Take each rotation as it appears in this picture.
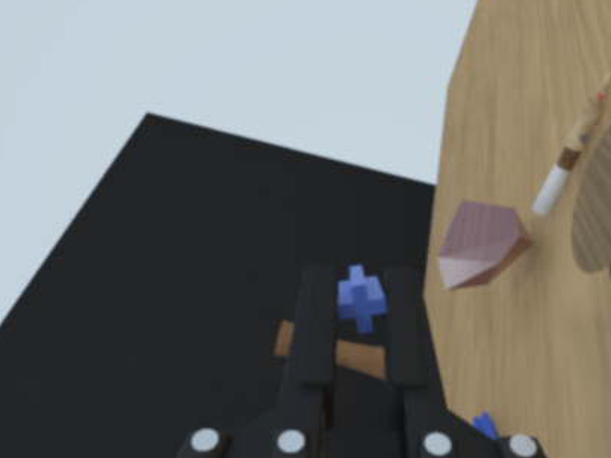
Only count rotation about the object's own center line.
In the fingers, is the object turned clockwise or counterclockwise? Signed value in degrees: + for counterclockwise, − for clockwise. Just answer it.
10

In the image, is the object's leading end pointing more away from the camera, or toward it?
Away

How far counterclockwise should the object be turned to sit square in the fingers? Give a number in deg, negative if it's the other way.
-10
